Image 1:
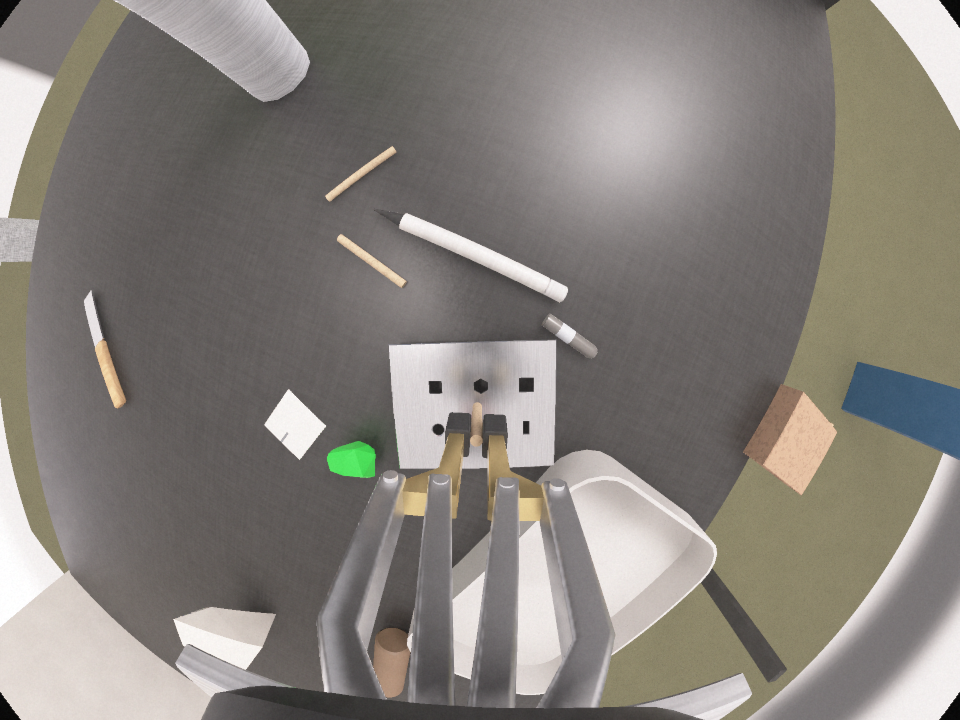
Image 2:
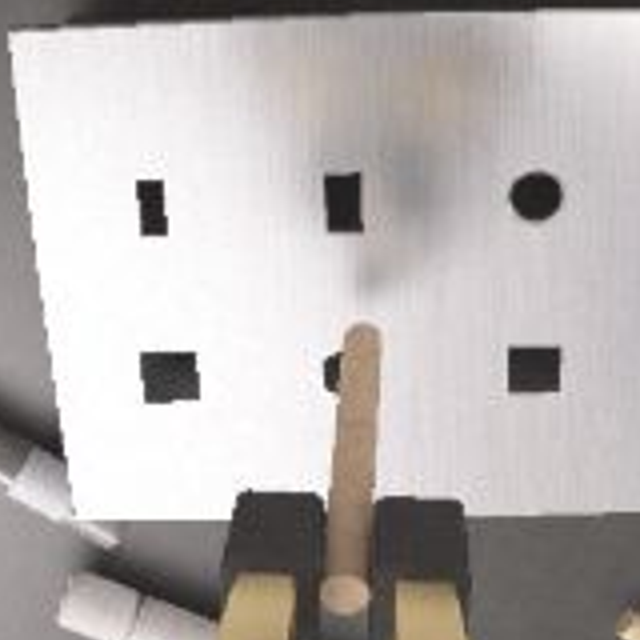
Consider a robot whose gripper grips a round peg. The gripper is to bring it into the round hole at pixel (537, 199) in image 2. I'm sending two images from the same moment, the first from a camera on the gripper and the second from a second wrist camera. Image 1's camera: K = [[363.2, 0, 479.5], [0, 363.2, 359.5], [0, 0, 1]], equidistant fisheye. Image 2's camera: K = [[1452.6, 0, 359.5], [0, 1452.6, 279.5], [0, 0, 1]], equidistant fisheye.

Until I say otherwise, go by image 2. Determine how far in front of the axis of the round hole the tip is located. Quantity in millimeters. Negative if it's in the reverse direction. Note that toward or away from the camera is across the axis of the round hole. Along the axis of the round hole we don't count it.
-14.2
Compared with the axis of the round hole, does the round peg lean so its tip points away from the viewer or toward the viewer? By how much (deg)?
2° toward
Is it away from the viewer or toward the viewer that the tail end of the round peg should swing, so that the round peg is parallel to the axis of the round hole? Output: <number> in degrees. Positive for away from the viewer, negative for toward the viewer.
-2
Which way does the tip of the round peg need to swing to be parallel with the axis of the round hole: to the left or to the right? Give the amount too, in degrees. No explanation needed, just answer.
1° left
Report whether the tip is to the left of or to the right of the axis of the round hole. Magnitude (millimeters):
23.6 mm left
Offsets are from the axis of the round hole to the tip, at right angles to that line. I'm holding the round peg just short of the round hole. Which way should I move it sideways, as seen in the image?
Right.
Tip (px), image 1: (477, 407)
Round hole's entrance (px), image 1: (438, 430)
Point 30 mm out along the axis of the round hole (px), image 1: (430, 451)
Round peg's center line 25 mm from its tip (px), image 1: (476, 421)
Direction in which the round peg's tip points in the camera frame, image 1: [0.00, -0.14, 0.99]
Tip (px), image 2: (362, 339)
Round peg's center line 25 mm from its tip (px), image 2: (354, 449)
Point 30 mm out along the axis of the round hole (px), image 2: (561, 304)
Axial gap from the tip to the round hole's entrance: 7.8 mm
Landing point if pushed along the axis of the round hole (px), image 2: (363, 312)
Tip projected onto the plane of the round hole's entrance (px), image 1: (477, 402)
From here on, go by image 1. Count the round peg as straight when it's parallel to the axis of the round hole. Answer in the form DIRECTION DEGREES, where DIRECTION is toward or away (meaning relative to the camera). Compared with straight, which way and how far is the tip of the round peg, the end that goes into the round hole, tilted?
away 2
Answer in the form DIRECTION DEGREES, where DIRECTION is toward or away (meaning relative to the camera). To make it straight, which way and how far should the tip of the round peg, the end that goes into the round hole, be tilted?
toward 2
